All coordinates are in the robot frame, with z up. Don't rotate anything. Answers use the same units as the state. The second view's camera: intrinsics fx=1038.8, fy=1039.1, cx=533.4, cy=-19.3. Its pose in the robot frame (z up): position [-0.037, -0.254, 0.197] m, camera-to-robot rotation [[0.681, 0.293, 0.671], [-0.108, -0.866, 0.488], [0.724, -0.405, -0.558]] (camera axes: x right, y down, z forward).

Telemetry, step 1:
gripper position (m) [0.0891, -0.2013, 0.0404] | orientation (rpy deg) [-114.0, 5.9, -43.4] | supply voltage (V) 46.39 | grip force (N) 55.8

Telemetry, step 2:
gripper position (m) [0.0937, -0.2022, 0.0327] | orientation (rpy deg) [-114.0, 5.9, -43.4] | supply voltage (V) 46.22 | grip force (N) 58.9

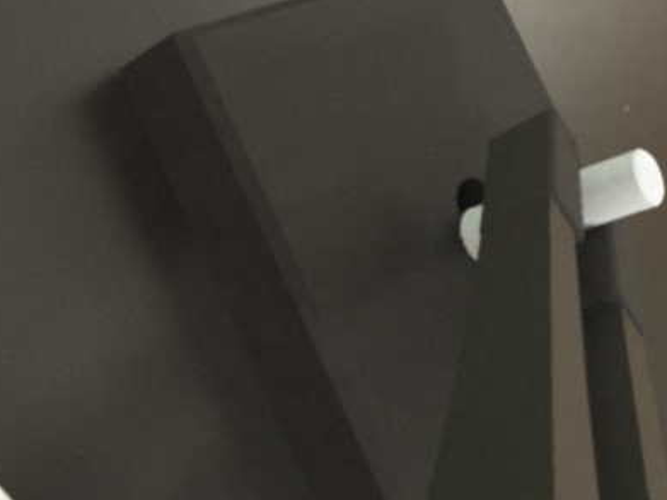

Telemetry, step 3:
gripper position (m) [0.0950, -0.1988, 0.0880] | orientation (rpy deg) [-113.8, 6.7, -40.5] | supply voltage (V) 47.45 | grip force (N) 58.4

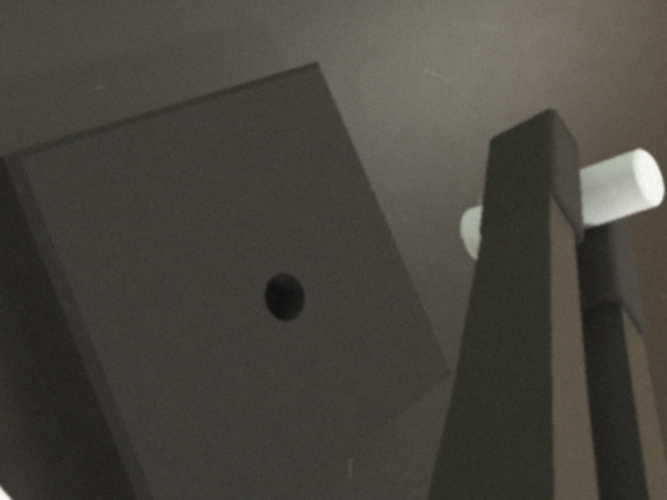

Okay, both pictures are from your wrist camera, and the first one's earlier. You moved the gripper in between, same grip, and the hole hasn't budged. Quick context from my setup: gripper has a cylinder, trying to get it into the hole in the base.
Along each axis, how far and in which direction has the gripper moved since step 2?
[0.0013, 0.0034, 0.0553]
